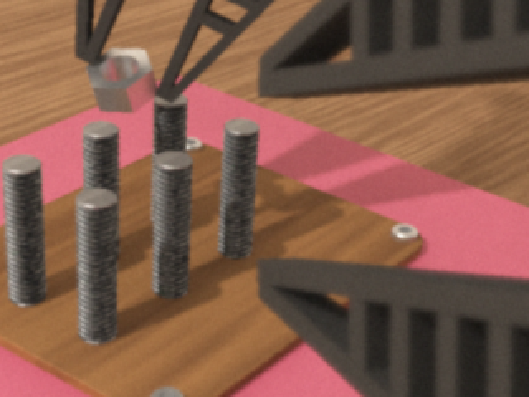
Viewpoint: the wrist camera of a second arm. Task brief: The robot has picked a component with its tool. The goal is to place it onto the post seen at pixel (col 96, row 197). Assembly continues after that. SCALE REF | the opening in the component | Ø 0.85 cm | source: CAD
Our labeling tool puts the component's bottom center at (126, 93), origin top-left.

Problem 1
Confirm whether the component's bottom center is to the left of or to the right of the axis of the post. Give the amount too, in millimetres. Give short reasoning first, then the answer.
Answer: Bottom at (126, 93), post at (96, 197)
Gap along the axis ≈ 6.6 mm
Pushed straight on, it lands at (126, 122)
Its miss has a component of 29.7 px right
Scale that way ≈ 5.05 px/mm
Offset = 29.7 / 5.05 = 5.9 mm
Answer: right, 5.9 mm
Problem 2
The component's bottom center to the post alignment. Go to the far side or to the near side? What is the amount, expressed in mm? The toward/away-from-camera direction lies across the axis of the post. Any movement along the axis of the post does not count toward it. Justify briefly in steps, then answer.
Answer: Bottom at (126, 93), post at (96, 197)
Gap along the axis ≈ 6.6 mm
Pushed straight on, it lands at (126, 122)
Its miss has a component of 74.7 px to the far side
Scale that way ≈ 2.26 px/mm
Offset = 74.7 / 2.26 = 33.1 mm
Answer: near side, 33.1 mm
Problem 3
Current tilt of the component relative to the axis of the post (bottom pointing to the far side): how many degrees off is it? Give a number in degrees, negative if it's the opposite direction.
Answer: 14
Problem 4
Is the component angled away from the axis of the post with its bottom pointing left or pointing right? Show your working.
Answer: Bottom at (126, 93)
10 mm back along its center line: (115, 55)
If it were straight, that would be at (126, 48)
The difference has a component of 11.3 px left
At about 4.95 px/mm, that's 11.3 / 4.95 = 2.3 mm
Its tail end leans asin(2.3 / 10) = 13° that way, so its bottom points right
Answer: right
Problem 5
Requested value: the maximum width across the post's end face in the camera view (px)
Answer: 41 px
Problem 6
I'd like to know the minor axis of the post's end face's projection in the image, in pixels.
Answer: 19 px
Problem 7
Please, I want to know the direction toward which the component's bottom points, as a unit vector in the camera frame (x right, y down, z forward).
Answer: [0.11, 0.69, 0.72]
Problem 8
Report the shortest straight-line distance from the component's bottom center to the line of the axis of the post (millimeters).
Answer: 33.5 mm
